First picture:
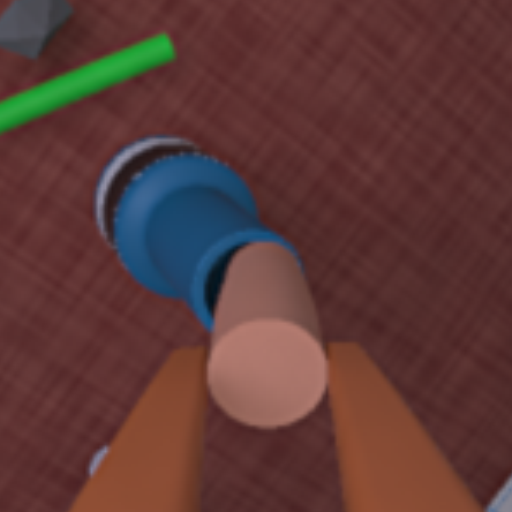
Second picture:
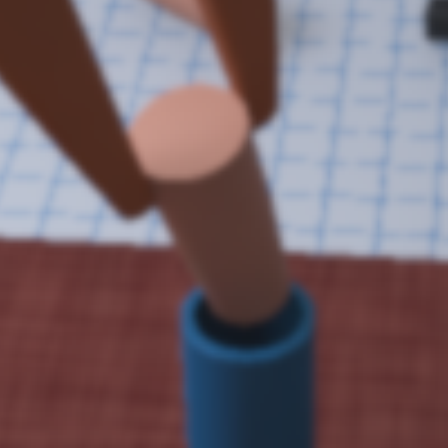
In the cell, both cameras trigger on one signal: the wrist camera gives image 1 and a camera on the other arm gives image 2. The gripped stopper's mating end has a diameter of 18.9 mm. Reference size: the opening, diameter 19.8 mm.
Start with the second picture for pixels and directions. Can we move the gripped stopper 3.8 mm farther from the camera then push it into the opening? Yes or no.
No. That move goes the wrong way. Tilt the gripped stopper's back end 12° right and 13° farther from the camera, pivoting on its tip. Shift the gripped stopper 3.8 mm closer to the camera. Then slide it straight in.
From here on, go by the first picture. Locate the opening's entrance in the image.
(250, 288)
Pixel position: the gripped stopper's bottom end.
(264, 276)
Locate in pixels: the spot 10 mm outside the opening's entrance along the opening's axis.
(265, 302)
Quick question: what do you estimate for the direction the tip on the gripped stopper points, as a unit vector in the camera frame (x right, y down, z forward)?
[-0.02, -0.33, 0.94]
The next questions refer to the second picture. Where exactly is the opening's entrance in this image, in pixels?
(248, 313)
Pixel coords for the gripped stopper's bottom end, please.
(249, 288)
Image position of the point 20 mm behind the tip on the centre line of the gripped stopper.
(223, 222)
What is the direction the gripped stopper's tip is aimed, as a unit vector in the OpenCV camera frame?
[0.23, 0.61, 0.76]
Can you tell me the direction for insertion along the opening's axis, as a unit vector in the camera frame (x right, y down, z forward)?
[0.03, 0.79, 0.61]
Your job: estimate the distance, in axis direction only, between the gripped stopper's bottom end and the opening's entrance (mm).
2.4
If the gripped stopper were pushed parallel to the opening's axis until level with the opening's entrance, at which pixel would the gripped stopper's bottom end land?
(249, 299)
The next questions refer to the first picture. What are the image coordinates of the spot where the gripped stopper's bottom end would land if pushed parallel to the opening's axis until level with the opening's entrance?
(260, 273)
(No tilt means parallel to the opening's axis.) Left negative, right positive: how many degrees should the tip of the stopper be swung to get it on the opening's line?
-17°
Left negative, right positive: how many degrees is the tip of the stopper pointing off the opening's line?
17°
